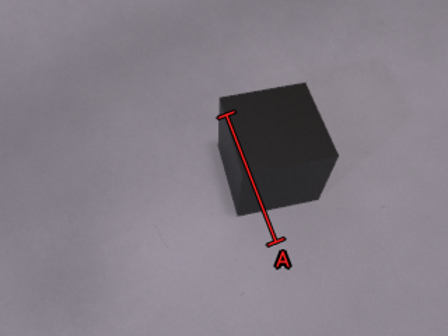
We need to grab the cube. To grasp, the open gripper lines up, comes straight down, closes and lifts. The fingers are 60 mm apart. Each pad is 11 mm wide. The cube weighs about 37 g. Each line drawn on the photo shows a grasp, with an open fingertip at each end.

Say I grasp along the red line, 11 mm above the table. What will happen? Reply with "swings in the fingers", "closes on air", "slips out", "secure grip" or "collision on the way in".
secure grip
